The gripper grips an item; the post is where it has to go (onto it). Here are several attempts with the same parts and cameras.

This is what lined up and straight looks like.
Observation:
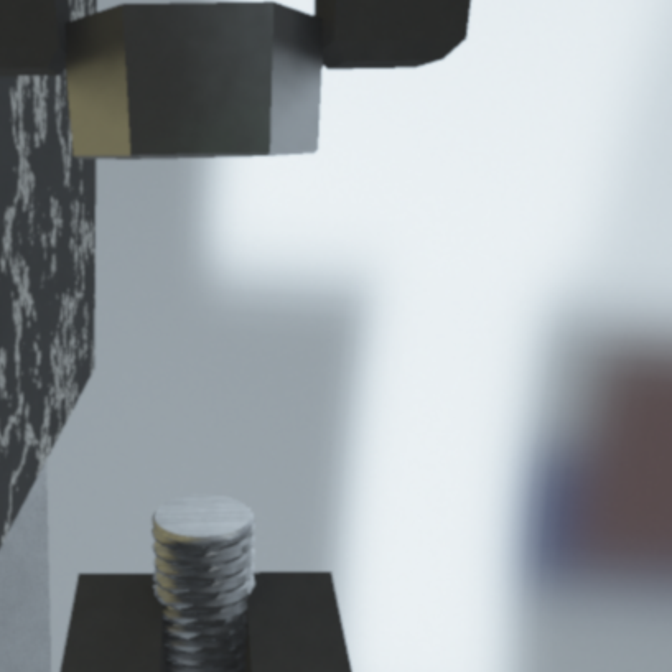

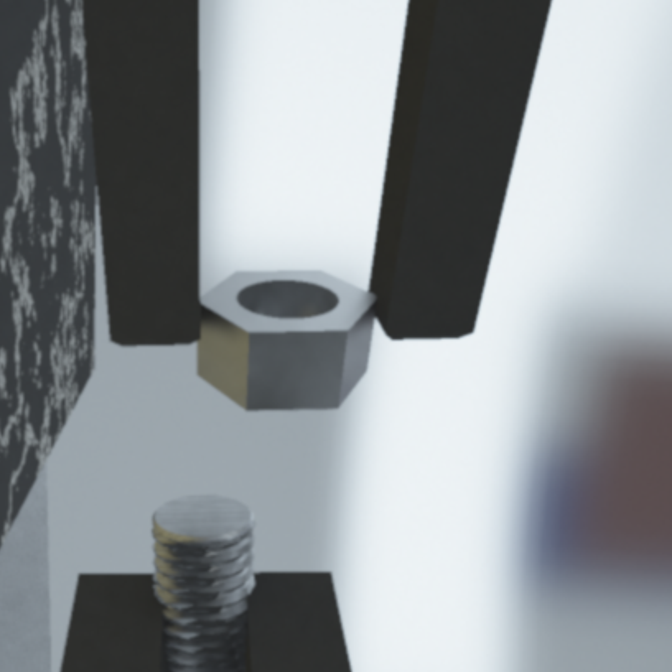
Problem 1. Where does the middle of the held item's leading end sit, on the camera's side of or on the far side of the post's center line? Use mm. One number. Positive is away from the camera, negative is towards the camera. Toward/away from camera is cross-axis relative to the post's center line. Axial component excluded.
20.6
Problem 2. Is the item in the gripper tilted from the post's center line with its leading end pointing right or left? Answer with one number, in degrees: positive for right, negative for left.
-1.4
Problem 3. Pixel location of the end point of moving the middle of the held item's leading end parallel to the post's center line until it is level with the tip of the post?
(279, 449)

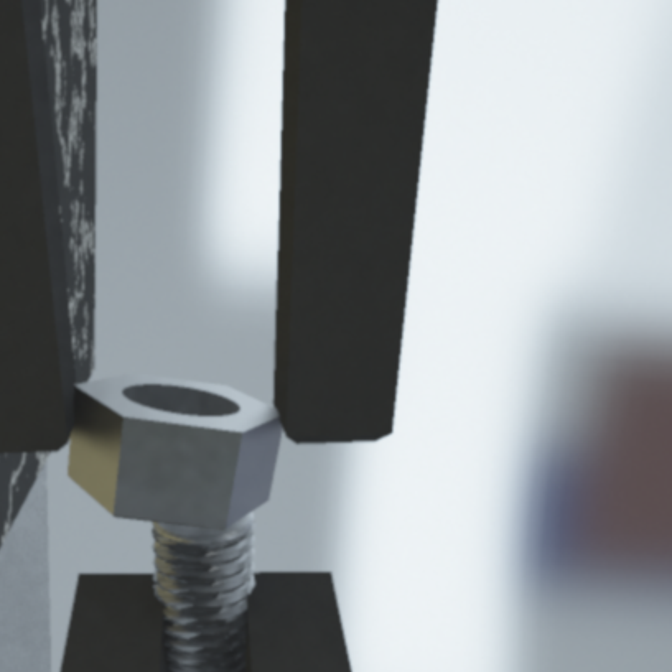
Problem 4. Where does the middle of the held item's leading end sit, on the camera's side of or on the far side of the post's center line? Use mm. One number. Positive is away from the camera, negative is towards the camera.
-1.0
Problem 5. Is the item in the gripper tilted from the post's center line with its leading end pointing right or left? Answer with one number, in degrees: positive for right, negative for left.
-9.5
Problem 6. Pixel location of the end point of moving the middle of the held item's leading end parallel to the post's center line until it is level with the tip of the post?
(170, 519)

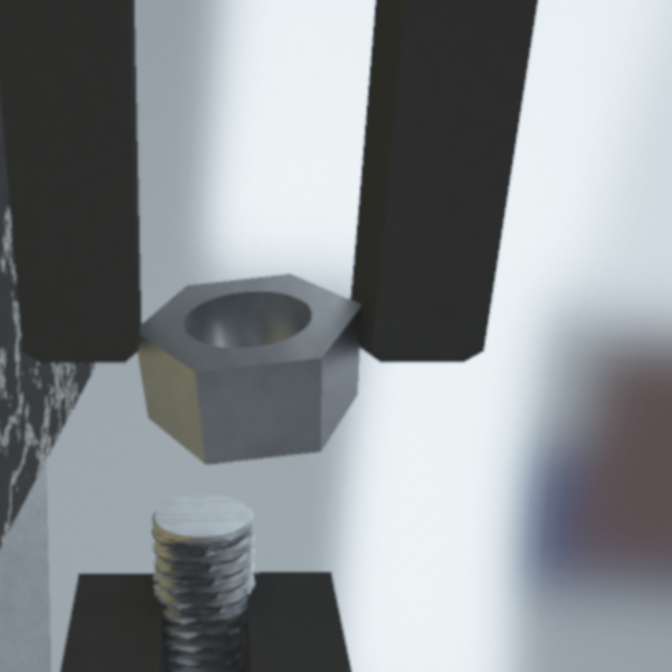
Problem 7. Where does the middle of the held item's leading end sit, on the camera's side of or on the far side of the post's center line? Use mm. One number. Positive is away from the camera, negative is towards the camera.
0.4
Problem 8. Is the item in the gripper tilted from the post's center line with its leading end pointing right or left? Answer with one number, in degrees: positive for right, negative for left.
4.1
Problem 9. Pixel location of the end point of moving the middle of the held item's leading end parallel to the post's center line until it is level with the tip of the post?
(251, 512)

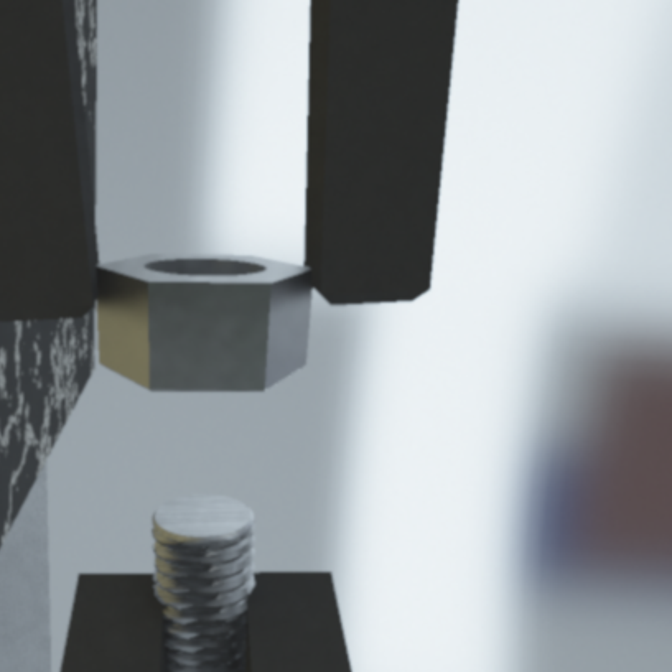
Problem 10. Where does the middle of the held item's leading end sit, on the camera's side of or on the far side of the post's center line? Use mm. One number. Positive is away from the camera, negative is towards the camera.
3.5
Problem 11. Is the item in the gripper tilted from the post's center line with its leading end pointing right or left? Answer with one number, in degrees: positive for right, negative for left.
-2.1
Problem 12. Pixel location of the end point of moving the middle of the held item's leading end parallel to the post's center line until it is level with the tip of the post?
(205, 501)

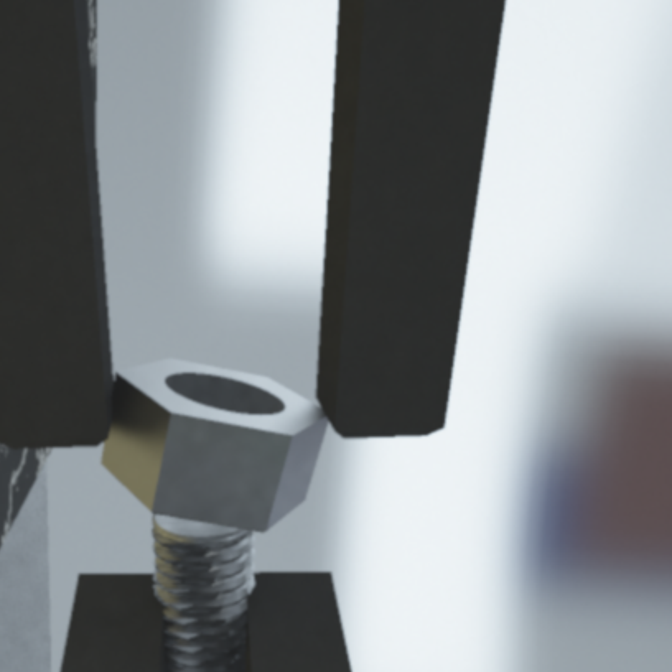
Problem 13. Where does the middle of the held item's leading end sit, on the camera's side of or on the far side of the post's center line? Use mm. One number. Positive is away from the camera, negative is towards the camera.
-3.0
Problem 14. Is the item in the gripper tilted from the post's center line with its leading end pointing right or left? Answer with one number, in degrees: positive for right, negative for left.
-12.9
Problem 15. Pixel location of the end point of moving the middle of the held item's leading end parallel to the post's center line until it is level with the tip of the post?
(204, 526)
